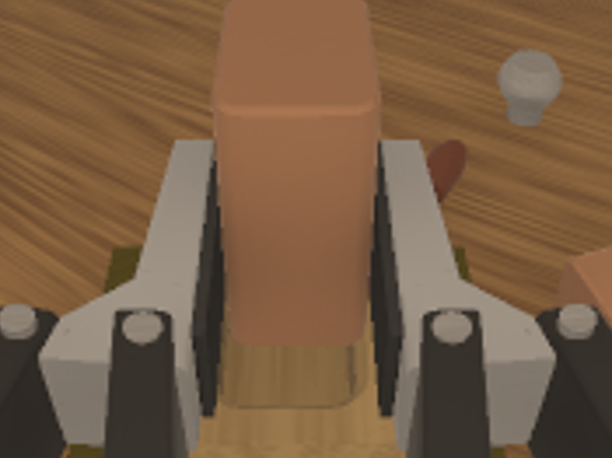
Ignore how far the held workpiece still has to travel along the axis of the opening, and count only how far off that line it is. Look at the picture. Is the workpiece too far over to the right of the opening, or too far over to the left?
right
